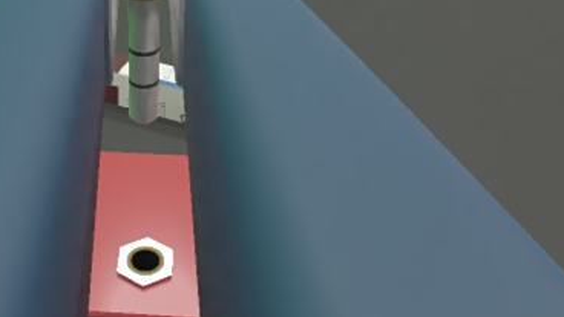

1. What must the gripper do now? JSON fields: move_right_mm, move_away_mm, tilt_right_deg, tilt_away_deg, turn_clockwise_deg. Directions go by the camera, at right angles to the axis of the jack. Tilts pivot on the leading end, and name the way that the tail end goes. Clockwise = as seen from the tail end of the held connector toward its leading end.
{"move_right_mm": 0.4, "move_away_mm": 3.4, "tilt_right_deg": 0, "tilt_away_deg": 0, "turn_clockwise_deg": 0}
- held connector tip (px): [143, 117]
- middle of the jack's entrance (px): [145, 260]
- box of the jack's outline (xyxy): [130, 249, 160, 272]
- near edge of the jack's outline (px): [145, 272]
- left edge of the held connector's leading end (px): [133, 117]
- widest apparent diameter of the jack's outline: 30 px
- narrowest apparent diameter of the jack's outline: 23 px
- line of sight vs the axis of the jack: 45.5 degrees
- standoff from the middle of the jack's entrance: 42 mm
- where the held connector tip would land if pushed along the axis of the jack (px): [143, 271]
